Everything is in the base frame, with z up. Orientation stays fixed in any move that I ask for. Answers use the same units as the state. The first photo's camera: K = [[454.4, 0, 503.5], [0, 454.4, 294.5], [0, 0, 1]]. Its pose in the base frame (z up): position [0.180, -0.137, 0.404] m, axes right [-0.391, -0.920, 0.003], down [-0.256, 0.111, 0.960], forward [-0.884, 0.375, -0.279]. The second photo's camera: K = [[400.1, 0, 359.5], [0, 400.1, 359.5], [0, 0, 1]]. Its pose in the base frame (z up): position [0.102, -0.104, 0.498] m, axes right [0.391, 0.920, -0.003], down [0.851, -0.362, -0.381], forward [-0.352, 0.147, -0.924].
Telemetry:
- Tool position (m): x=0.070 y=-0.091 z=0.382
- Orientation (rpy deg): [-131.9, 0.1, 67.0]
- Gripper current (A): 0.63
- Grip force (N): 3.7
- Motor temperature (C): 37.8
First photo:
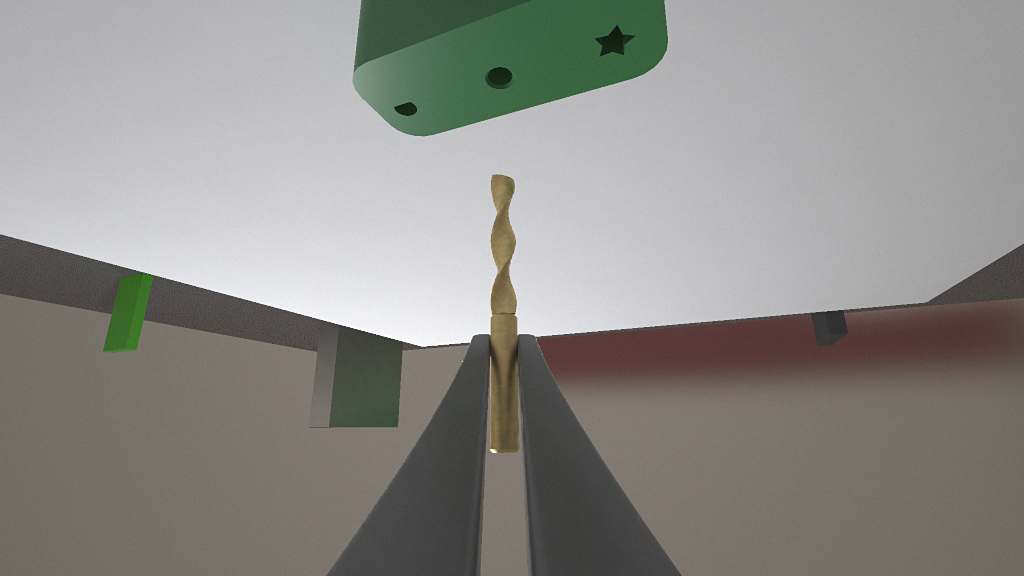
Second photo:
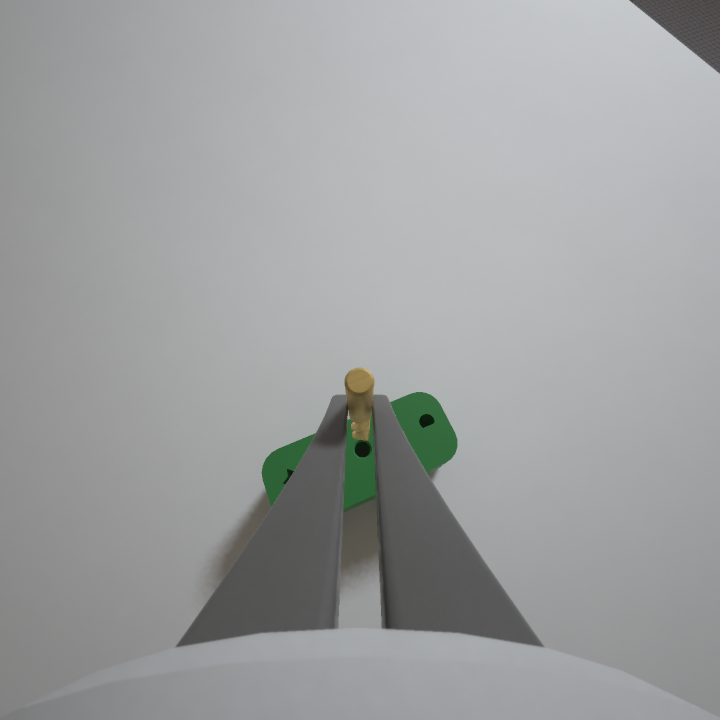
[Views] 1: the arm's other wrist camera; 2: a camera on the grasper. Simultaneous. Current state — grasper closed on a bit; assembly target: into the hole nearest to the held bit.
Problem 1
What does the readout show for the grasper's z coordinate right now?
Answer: 0.382 m
